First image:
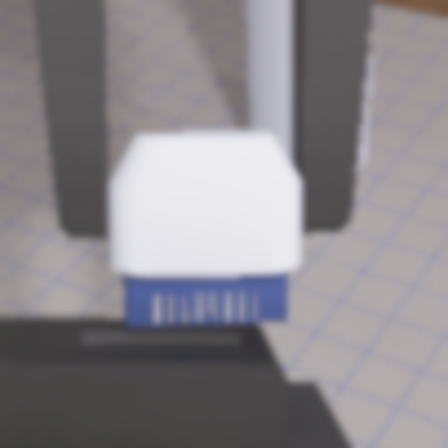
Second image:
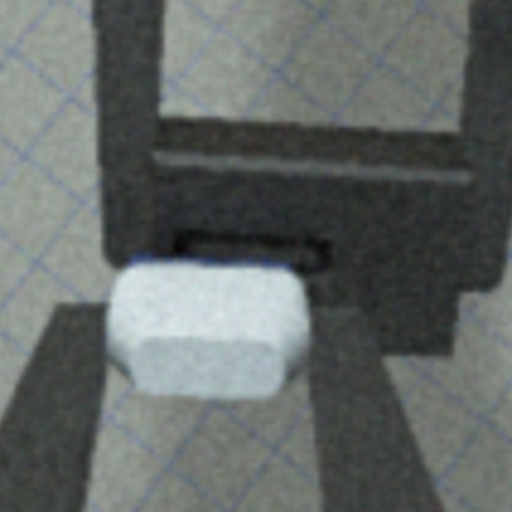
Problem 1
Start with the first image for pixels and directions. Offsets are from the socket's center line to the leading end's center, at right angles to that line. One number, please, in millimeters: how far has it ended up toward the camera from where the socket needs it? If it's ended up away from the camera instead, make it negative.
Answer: -3.2 mm
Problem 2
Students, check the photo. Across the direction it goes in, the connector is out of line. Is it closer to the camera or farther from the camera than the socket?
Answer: Farther
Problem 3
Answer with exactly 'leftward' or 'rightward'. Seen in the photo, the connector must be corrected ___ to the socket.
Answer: leftward
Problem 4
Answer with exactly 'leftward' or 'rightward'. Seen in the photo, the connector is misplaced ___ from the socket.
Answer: rightward
